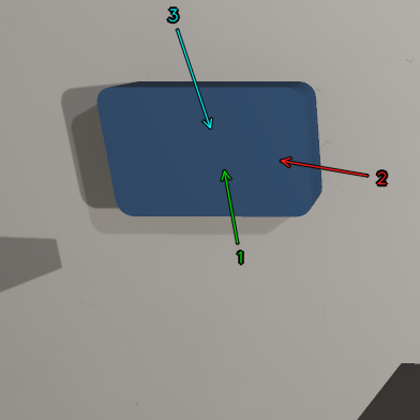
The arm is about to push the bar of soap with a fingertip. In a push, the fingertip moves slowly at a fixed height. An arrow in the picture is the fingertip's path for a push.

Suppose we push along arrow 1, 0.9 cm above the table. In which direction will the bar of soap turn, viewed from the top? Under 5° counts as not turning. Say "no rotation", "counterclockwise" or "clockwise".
no rotation
